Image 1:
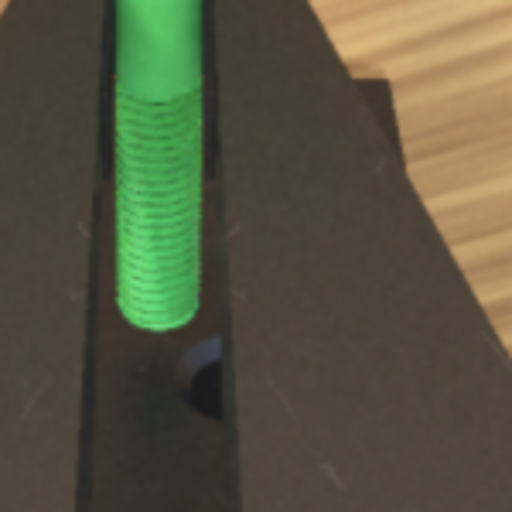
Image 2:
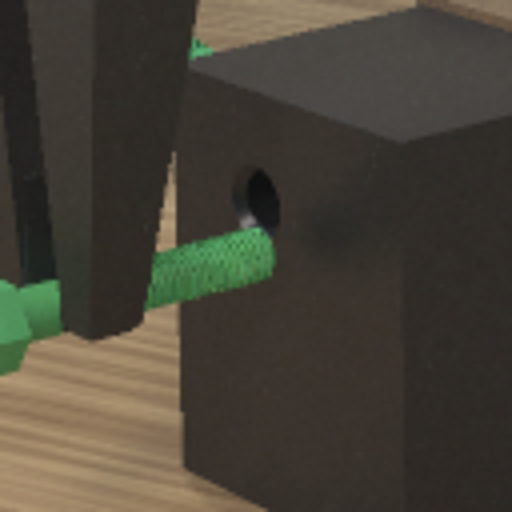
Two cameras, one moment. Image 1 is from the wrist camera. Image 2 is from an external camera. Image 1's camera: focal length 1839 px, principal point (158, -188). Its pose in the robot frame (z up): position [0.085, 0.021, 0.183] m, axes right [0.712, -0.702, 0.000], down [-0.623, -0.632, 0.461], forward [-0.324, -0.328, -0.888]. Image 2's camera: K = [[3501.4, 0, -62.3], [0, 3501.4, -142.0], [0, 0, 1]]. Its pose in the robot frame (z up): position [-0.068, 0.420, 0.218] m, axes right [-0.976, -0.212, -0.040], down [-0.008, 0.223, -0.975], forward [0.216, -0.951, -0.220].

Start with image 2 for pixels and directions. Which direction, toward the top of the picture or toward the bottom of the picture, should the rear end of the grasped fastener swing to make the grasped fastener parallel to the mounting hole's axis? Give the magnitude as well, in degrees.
0°
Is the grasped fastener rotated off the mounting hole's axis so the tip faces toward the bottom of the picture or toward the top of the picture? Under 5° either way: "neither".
neither
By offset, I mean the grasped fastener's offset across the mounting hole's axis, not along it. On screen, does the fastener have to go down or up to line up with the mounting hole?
Up
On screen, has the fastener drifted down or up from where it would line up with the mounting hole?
Down
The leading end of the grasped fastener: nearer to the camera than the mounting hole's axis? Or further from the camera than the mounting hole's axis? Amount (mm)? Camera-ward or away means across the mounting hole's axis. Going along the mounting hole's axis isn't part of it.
Nearer, 4.9 mm
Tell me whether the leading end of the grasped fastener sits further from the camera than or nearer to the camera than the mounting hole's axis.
Nearer
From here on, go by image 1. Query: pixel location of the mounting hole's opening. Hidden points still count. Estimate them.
(235, 378)
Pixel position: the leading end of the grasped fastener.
(158, 302)
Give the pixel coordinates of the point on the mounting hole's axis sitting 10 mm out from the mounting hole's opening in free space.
(237, 298)
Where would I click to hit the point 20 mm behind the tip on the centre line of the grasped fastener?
(158, 137)
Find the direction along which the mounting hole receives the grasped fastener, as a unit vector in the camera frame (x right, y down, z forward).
[0.00, 0.89, 0.46]
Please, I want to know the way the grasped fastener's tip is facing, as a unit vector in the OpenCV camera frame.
[0.00, 0.89, 0.46]
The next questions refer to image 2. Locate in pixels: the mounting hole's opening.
(256, 202)
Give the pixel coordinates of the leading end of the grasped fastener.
(260, 252)
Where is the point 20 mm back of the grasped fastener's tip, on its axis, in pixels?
(150, 282)
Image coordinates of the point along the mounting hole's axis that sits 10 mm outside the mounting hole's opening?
(203, 216)
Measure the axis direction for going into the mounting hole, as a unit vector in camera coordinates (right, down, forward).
[0.84, -0.15, 0.53]
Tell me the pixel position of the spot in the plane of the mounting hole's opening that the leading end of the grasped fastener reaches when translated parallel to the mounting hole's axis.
(287, 245)
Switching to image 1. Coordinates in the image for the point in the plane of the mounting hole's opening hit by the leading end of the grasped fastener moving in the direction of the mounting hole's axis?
(158, 343)
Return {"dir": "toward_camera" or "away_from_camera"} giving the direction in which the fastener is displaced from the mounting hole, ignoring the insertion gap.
{"dir": "away_from_camera"}
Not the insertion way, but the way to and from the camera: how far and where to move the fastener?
4.5 mm closer to the camera
